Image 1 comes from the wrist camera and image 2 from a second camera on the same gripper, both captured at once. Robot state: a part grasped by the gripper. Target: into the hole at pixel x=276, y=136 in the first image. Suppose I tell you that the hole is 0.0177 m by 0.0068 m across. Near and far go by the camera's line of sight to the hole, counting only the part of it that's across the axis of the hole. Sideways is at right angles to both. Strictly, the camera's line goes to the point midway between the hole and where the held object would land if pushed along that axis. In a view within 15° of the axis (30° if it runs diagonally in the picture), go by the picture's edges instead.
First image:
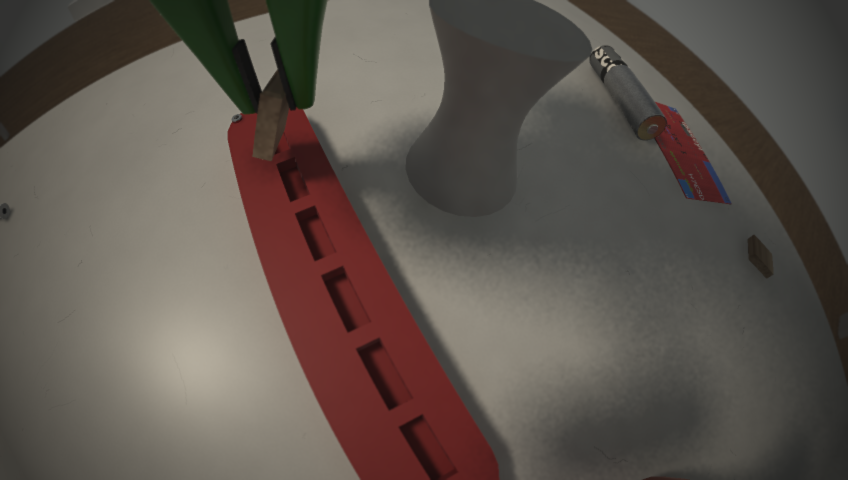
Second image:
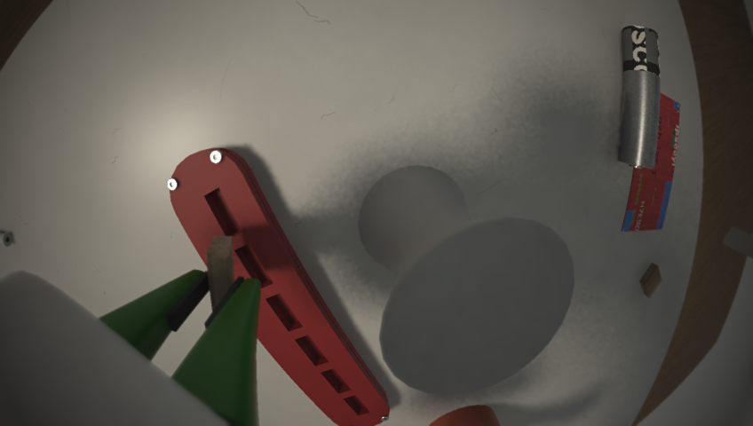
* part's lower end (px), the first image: [269, 144]
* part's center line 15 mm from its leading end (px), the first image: [275, 105]
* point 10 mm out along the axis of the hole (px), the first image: [270, 116]
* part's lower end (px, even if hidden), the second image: [224, 260]
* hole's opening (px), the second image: [222, 214]
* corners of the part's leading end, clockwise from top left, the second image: [216, 238], [229, 238], [232, 281], [220, 282]
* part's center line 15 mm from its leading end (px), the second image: [221, 275]
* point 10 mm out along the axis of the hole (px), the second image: [212, 223]
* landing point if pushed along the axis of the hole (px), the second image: [233, 249]
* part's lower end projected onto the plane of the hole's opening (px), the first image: [275, 163]

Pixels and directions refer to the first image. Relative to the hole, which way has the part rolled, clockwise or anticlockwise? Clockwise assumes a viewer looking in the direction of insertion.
clockwise

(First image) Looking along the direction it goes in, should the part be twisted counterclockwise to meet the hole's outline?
Yes.

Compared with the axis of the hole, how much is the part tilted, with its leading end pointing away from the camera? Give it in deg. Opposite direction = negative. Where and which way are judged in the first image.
-0.5

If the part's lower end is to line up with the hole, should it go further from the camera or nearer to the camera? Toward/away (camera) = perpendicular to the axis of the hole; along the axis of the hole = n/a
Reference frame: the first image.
further

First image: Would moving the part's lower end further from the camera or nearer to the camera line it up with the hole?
further

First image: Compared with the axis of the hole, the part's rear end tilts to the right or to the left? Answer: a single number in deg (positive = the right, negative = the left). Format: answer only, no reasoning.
19.7

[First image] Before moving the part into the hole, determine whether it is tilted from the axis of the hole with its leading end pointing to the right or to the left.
left

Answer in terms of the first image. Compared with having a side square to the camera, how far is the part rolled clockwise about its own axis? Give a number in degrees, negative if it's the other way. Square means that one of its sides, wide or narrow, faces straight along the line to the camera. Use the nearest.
10.5

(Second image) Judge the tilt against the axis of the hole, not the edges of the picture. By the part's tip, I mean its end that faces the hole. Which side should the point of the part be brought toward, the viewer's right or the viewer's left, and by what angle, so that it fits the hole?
The viewer's right, 18.1°
